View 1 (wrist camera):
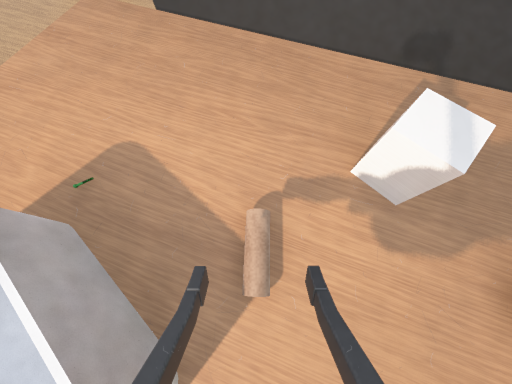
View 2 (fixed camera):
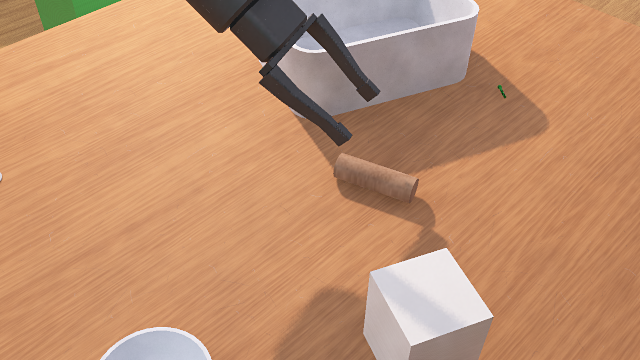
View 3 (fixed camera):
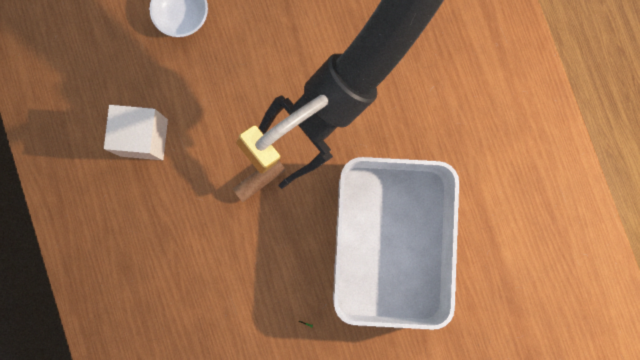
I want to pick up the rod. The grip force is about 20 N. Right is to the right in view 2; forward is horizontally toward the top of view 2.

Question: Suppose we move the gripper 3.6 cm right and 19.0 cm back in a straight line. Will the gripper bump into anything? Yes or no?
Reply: Yes
